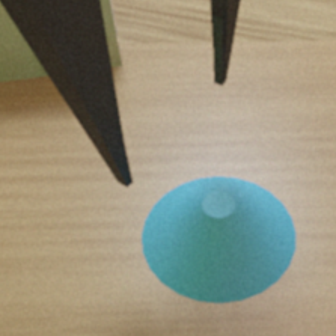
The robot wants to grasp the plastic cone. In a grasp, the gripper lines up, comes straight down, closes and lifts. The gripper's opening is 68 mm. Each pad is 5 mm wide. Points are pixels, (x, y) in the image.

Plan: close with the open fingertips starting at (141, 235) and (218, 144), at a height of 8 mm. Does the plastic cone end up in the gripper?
No
